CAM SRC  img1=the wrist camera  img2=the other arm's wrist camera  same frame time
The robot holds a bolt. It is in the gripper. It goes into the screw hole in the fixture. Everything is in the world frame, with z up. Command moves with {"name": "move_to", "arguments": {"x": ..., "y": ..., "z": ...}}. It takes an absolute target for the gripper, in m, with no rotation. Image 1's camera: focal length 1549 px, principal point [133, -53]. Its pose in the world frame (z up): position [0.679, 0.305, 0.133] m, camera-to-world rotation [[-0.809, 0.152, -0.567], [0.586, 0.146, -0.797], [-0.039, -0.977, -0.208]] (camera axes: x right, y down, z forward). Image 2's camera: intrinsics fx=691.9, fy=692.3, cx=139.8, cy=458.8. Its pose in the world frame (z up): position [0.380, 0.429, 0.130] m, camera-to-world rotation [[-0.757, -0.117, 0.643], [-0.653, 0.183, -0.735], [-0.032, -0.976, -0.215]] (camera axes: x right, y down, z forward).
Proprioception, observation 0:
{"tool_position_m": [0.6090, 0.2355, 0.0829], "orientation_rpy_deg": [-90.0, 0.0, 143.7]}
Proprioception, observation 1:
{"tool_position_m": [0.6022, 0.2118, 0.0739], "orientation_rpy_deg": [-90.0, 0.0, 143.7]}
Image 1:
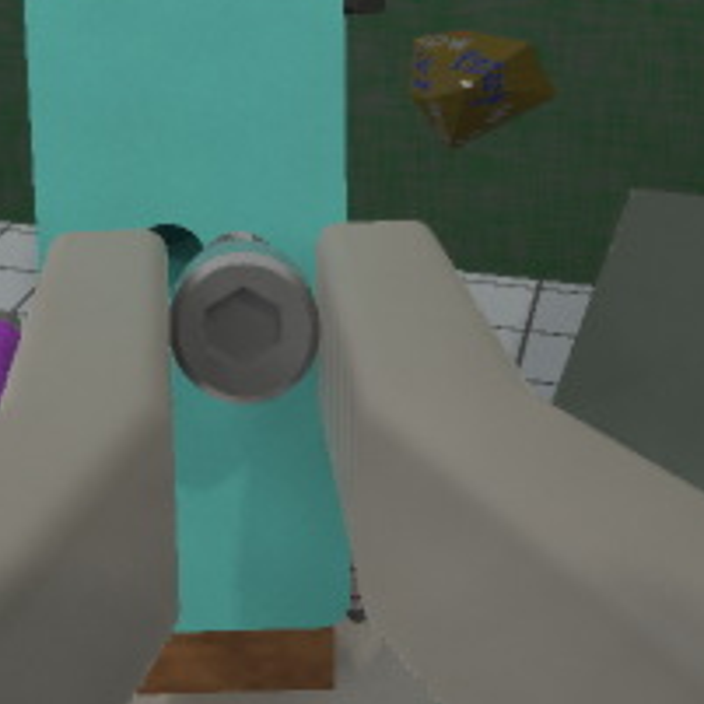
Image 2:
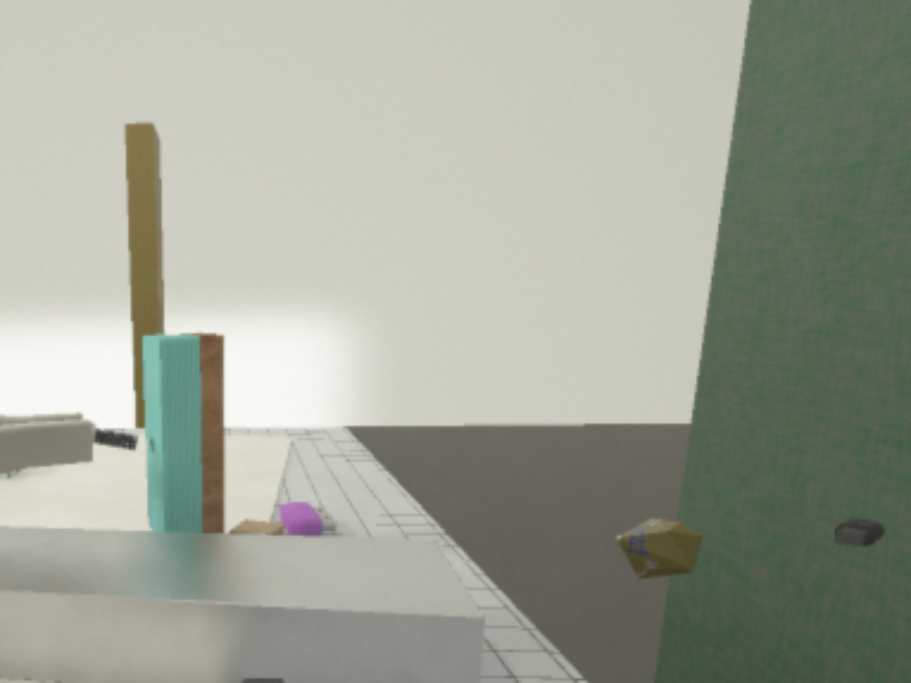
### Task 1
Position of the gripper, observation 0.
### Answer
[0.6090, 0.2355, 0.0829]
